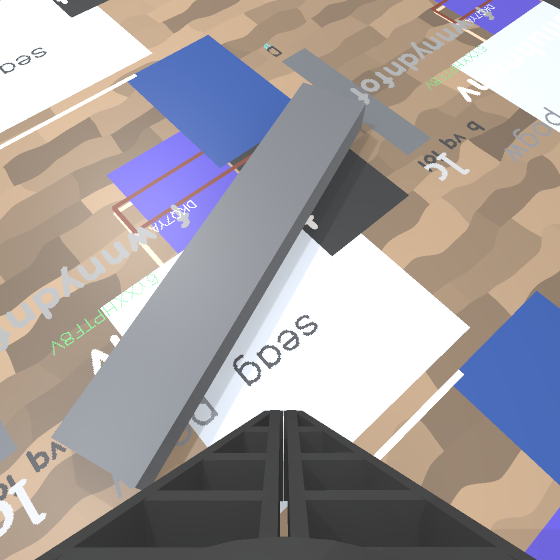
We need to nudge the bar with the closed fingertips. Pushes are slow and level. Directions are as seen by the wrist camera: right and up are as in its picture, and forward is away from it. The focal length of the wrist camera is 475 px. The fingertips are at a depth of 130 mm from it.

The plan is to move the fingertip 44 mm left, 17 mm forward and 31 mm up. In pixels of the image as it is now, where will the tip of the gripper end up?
(139, 320)

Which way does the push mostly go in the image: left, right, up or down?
left

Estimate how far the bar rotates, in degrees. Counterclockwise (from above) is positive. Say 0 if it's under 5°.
-23
